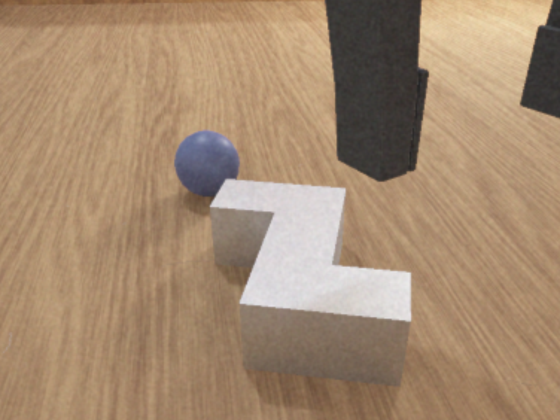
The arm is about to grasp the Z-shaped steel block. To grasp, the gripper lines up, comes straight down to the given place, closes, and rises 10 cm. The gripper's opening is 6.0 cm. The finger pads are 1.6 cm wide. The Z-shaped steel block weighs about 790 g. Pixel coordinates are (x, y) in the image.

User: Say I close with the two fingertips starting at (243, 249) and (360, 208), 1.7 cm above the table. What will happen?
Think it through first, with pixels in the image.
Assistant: Way in: clear.
The fingers overlap it by 1.1 cm from their tips.
Width at the pads: 4.6 cm
Once gripped, the pads press on it about 20° from head-on.
Weight: about 790 g
Center of mass: (300, 267), 2.5 cm horizontally from the middle of where it's gripped
The pads can hold that.
Answer: It's held firmly, and lifts cleanly.
